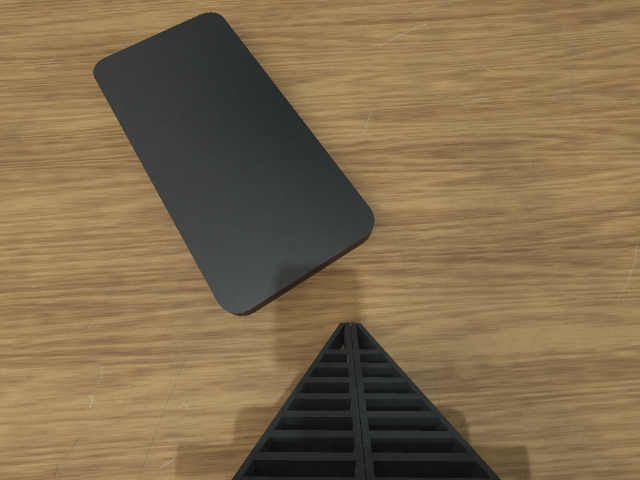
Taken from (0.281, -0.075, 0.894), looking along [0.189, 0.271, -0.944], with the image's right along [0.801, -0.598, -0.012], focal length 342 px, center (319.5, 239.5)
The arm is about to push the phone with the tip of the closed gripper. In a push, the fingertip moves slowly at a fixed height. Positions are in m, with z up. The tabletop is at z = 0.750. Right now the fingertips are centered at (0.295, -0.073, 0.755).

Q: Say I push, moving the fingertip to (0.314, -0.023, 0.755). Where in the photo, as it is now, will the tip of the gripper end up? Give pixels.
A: (313, 212)

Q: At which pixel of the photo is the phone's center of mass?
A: (224, 143)

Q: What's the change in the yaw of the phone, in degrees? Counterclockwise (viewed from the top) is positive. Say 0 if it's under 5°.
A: 7

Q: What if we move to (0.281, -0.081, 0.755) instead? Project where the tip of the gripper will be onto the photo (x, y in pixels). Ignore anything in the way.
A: (334, 372)
